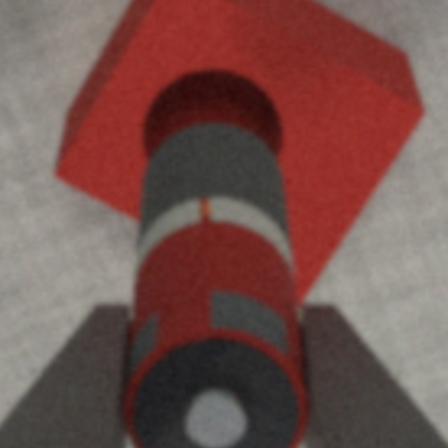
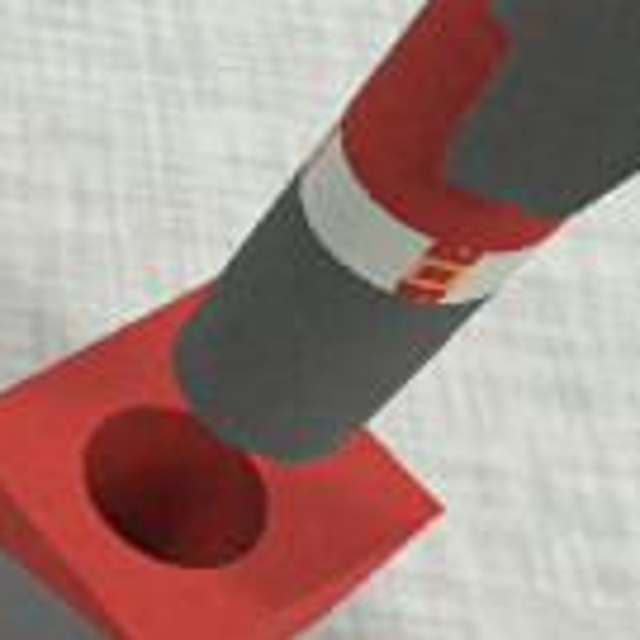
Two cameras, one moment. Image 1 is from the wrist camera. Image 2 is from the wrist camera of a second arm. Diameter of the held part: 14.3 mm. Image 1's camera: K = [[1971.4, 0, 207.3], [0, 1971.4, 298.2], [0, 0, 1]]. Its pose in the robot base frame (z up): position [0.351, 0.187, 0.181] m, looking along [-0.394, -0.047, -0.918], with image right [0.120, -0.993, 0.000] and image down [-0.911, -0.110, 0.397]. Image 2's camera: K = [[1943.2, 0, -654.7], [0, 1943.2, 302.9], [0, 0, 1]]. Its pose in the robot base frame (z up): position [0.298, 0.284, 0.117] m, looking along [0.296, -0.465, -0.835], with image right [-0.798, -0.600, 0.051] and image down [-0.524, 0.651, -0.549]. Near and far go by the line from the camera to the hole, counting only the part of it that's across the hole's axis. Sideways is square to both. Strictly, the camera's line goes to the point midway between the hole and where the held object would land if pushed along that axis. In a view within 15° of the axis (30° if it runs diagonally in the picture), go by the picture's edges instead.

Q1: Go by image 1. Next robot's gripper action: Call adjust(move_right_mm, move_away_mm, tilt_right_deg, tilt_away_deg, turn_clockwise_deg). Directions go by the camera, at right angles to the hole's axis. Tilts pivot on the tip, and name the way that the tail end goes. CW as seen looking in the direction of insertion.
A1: adjust(0.0, 0.0, 0, 0, 0)
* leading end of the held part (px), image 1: (212, 189)
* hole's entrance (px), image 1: (212, 136)
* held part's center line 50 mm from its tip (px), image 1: (216, 414)
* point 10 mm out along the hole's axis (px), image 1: (212, 167)
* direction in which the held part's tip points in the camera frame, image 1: [0.00, -0.40, 0.92]
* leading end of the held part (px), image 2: (264, 380)
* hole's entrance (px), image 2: (175, 485)
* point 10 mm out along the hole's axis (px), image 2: (227, 424)
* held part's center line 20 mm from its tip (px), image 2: (398, 225)
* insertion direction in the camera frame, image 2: [-0.05, 0.55, 0.83]
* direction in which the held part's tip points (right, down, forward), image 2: [-0.05, 0.55, 0.83]
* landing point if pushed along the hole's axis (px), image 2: (174, 485)
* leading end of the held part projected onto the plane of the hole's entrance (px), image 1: (212, 136)
